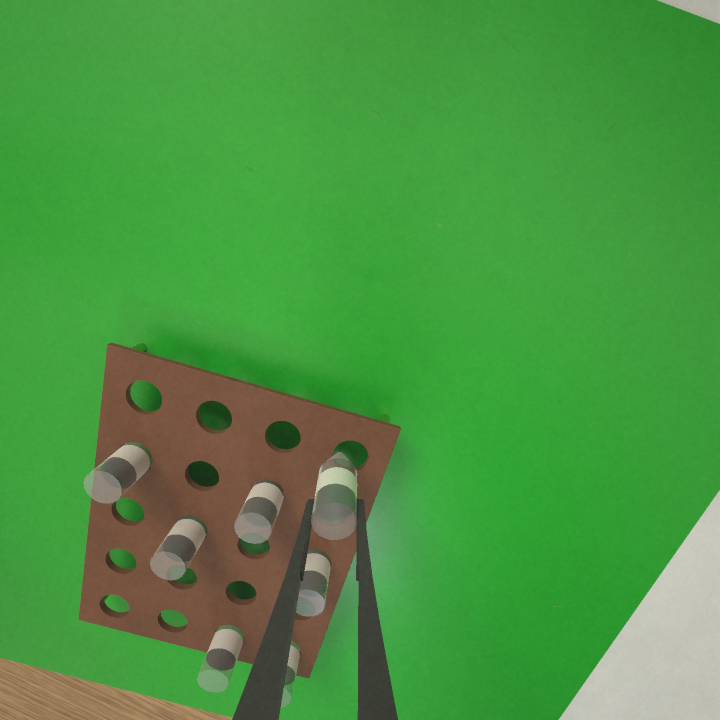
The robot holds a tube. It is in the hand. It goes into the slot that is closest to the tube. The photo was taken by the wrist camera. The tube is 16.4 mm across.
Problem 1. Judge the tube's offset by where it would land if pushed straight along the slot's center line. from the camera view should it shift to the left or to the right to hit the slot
to the right

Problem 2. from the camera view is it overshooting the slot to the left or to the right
to the left

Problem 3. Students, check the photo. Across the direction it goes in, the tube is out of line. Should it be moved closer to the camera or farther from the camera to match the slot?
Farther

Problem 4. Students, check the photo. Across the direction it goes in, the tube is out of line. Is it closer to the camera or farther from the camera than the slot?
Closer

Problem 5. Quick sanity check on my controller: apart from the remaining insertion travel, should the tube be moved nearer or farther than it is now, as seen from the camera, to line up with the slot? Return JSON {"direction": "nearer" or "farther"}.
{"direction": "farther"}

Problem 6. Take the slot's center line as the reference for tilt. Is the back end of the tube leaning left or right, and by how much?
Right, 2°
